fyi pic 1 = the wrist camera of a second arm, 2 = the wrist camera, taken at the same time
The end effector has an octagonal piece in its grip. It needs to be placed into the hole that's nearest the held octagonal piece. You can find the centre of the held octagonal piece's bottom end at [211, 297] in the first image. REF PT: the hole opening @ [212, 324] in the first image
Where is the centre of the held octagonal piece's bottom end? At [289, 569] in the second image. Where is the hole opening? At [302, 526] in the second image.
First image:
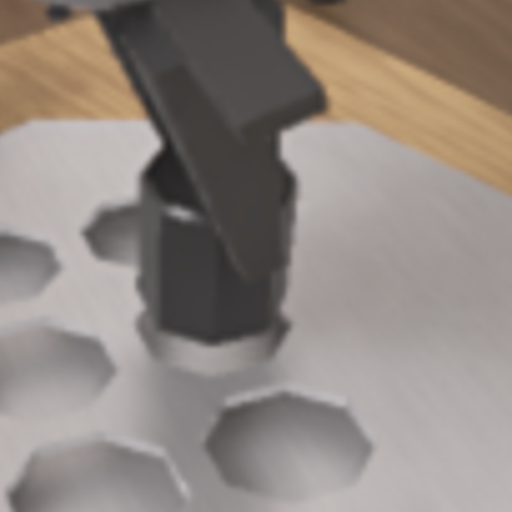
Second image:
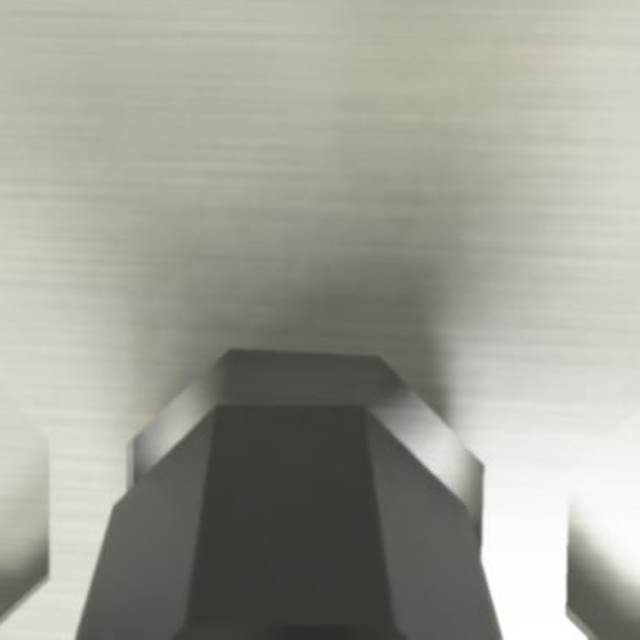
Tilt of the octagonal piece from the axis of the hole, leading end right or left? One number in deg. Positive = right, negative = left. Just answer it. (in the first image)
-2
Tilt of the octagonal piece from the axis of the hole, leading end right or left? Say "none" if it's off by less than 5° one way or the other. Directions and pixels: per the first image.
none
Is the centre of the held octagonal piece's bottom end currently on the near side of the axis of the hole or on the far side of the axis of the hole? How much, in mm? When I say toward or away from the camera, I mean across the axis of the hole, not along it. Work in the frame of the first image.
0.3 mm to the far side
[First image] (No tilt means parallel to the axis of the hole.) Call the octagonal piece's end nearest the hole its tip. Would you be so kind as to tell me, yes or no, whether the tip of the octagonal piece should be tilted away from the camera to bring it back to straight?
No
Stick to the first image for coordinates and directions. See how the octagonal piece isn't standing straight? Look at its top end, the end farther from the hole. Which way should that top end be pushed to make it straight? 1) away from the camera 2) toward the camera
1
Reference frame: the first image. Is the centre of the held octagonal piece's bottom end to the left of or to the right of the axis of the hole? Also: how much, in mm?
0.4 mm left
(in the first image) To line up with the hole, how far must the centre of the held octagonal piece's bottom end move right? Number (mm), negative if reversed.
0.4
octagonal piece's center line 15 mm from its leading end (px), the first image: [214, 252]
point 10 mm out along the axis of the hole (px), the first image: [212, 292]
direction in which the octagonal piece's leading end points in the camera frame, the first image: [-0.06, 0.73, 0.68]
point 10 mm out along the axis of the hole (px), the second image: [291, 577]
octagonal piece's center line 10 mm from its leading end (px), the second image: [289, 628]
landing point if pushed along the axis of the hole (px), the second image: [298, 528]
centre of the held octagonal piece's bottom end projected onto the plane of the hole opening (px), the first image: [211, 323]
